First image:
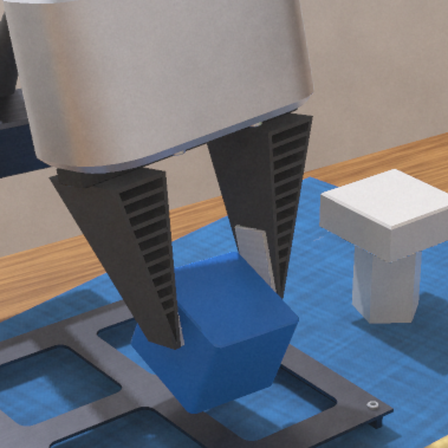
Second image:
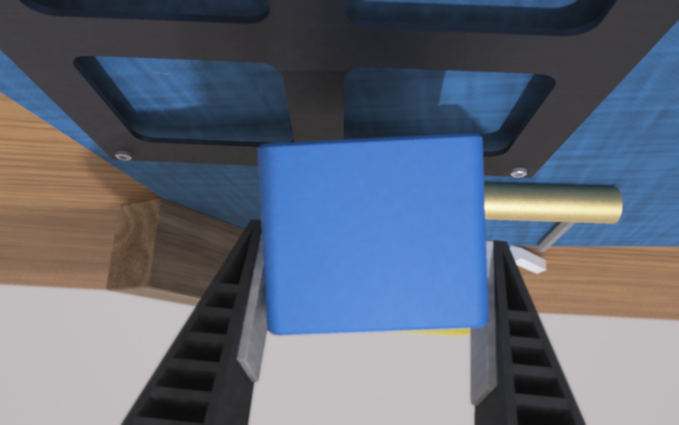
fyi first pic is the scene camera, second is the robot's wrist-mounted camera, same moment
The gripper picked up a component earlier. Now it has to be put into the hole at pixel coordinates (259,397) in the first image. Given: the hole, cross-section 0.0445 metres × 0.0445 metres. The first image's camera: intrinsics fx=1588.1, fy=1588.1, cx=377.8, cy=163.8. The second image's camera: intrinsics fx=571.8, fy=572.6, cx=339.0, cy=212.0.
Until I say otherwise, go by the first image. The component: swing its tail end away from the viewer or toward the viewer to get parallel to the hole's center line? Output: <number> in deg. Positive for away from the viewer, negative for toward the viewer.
+12
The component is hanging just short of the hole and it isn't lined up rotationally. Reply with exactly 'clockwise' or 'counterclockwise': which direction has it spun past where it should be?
counterclockwise
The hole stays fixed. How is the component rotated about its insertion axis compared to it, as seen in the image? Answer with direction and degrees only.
counterclockwise 2 degrees
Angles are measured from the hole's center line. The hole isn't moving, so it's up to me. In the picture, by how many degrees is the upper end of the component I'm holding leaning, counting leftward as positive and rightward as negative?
-16°
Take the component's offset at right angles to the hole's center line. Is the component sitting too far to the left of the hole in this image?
Yes
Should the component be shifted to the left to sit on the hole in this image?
No
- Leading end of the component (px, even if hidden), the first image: (201, 364)
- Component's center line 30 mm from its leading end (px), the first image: (224, 305)
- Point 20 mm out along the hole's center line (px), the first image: (260, 351)
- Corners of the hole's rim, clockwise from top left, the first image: (176, 392), (268, 355), (342, 402), (249, 443)
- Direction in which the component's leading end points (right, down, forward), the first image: [-0.33, 0.78, 0.53]
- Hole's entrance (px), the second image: (436, 118)
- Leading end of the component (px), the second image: (367, 145)
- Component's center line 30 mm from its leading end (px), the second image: (373, 286)
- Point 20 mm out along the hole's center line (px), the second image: (436, 197)
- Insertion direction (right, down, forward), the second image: [0.05, -0.96, 0.28]
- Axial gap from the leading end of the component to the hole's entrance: 13.8 mm
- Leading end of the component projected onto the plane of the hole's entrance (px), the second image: (369, 87)
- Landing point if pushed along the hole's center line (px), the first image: (201, 396)
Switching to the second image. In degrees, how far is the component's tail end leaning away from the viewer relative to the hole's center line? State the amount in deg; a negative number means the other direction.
+20
